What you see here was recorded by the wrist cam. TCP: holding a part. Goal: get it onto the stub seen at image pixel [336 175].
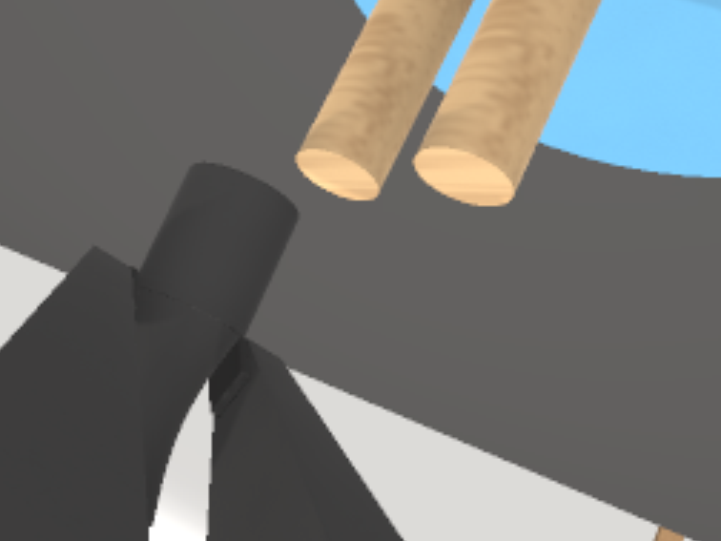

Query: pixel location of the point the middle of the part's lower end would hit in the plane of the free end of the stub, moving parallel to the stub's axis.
(274,135)
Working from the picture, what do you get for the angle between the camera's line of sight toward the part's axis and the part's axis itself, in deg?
73
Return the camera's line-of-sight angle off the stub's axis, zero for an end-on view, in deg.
66
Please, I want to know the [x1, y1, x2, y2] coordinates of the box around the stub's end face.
[296, 149, 378, 200]
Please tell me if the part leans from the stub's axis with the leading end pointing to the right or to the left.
left
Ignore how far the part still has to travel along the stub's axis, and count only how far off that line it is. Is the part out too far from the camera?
No
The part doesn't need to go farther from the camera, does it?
Yes, it does.
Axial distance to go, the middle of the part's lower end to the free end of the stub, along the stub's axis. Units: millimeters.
10.6 mm
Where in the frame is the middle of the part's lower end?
(244,192)
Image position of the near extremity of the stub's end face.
(347,158)
